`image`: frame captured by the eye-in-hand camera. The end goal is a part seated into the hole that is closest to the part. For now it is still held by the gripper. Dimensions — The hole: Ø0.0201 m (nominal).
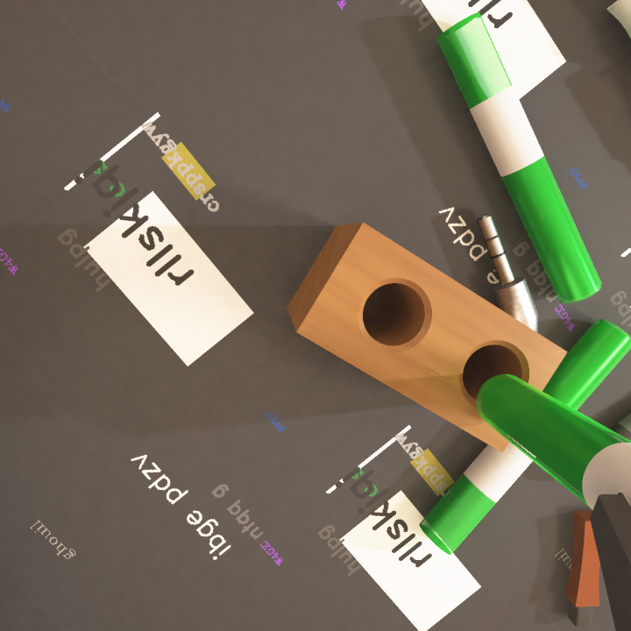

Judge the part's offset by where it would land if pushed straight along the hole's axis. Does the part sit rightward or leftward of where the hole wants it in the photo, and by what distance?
Rightward, 1.3 mm
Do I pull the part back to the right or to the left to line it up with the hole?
left
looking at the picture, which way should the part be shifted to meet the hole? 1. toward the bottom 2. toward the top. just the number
2
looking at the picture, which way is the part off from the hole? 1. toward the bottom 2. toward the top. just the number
1
